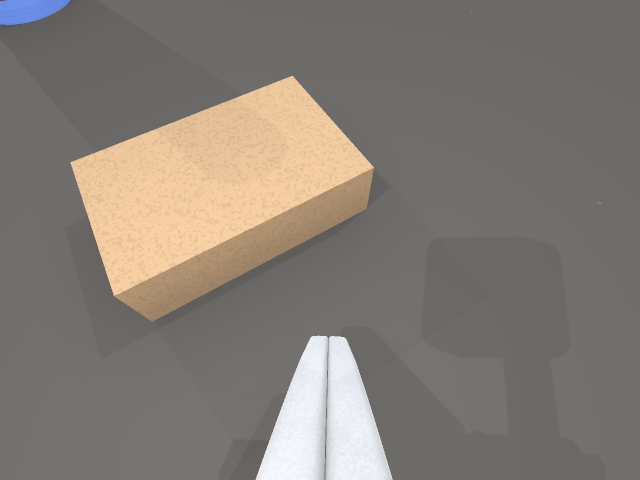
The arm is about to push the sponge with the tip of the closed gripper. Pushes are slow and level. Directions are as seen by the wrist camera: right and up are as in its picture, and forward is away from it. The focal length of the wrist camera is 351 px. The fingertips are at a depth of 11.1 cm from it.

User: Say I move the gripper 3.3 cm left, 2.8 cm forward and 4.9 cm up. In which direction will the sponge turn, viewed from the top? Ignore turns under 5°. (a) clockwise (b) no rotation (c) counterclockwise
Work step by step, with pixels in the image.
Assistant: The push goes from (328, 342) to (243, 199).
In the image, it goes mostly up.
The center of mass is at (228, 187). Projected to the push's height, it's at (222, 171).
The push's line passes through the center of mass.
Pushing up, through the center of mass, slides it with almost no turn.
Answer: b

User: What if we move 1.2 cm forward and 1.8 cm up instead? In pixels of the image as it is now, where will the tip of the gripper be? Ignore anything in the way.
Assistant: (327, 281)

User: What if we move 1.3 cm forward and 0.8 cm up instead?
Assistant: (327, 309)

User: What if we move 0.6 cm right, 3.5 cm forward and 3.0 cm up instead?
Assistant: (340, 246)

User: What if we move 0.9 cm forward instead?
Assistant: (327, 335)

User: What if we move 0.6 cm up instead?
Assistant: (328, 324)
